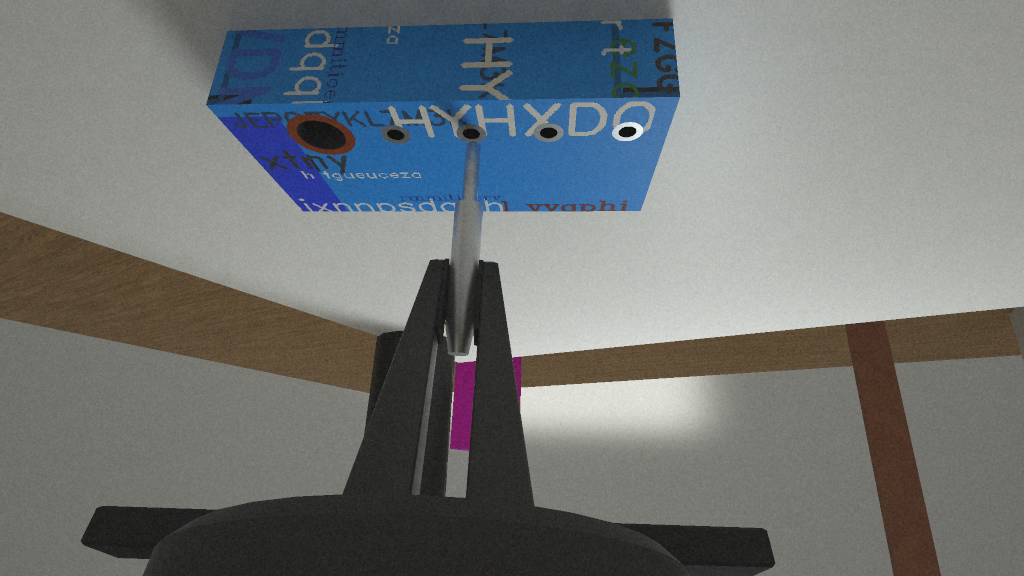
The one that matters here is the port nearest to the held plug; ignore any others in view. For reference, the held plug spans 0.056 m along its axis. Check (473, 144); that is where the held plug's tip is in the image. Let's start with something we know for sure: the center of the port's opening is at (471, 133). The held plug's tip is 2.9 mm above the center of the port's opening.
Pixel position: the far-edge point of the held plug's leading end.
(473, 147)

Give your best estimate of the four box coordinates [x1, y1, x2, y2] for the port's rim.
[462, 128, 480, 139]

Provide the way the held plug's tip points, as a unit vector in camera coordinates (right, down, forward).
[0.04, -0.95, 0.31]

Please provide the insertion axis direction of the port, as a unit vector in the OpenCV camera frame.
[0.03, -0.94, 0.34]

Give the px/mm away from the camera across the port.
2.3

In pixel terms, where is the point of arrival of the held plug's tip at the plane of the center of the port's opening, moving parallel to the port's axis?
(474, 135)

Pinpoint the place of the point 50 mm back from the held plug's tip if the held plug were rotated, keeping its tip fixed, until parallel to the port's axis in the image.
(460, 327)

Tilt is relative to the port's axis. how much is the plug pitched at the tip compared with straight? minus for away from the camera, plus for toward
+2°

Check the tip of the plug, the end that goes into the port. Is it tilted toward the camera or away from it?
Toward the camera

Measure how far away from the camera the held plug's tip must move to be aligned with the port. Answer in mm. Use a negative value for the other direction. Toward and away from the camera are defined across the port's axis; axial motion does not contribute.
-0.6

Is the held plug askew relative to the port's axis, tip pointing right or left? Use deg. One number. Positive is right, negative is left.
0

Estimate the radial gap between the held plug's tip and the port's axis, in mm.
1.0 mm
